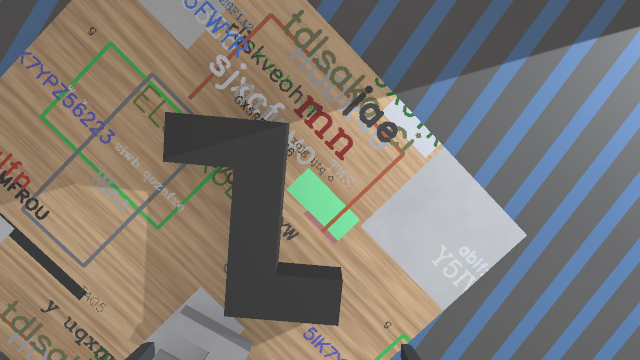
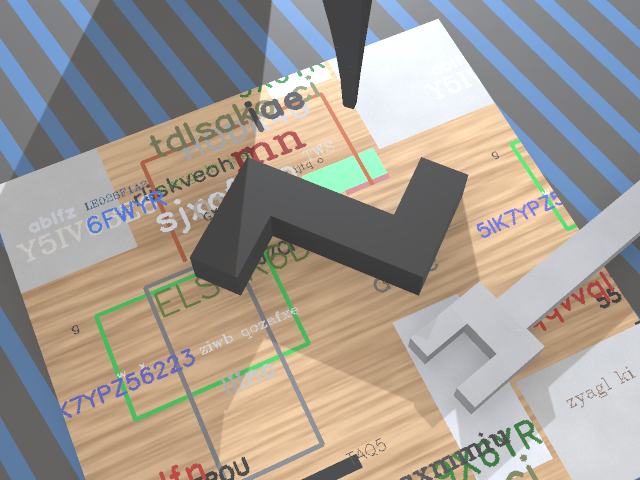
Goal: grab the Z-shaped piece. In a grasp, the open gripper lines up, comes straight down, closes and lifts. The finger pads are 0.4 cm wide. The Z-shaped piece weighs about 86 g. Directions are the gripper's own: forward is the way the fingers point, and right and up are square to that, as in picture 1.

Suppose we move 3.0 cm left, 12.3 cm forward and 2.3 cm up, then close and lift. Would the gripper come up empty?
No.
